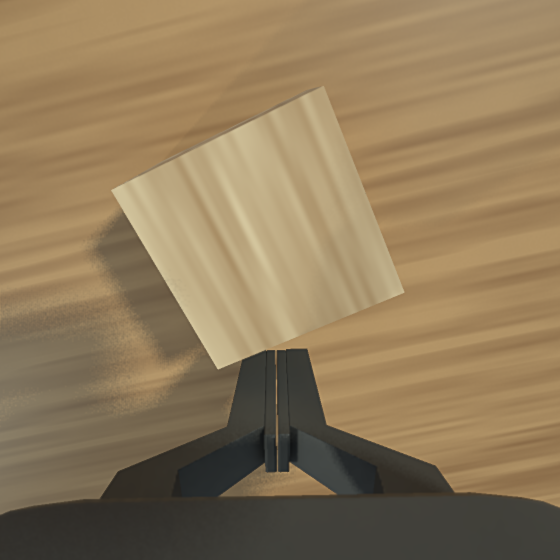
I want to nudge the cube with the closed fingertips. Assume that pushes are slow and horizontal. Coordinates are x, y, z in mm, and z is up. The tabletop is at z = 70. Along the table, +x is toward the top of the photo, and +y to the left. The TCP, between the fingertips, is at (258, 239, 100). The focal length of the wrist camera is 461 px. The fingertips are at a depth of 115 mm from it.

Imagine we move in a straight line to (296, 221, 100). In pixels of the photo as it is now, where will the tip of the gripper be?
(358, 220)

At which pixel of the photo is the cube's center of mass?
(266, 217)

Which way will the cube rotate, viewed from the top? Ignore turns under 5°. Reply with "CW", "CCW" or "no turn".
CCW

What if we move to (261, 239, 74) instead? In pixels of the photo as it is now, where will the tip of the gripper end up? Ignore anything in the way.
(275, 311)
